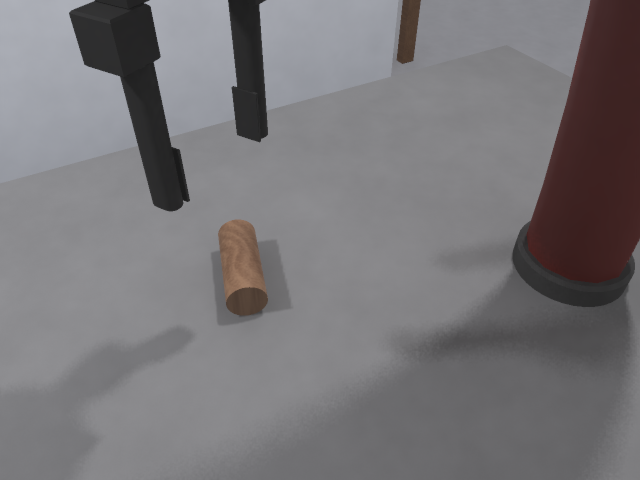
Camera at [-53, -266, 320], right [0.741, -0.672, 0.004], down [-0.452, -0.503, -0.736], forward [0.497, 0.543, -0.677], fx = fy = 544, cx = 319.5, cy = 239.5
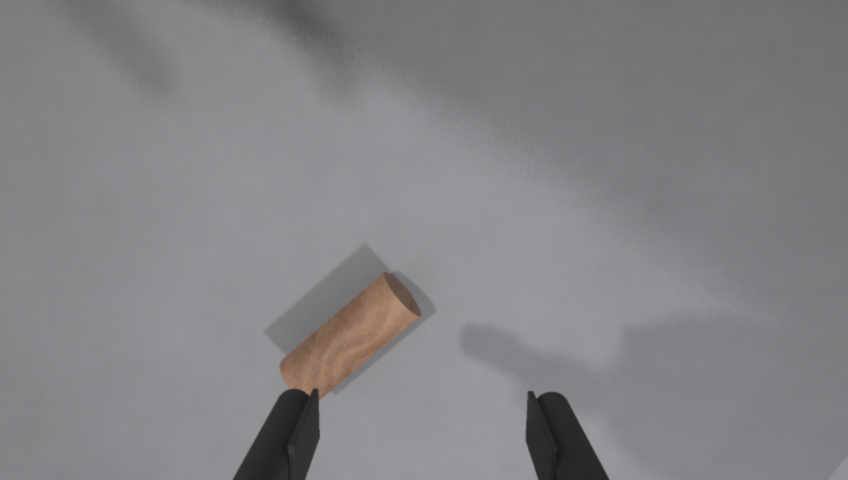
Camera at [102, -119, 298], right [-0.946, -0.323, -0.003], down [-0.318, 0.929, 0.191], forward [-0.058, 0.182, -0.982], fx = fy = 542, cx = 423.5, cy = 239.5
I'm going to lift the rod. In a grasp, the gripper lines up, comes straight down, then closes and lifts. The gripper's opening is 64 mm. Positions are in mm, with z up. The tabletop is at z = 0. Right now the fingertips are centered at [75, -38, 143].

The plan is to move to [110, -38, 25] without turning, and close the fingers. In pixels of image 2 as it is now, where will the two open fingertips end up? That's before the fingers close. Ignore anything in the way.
[298, 279] and [421, 280]

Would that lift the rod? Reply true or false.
false
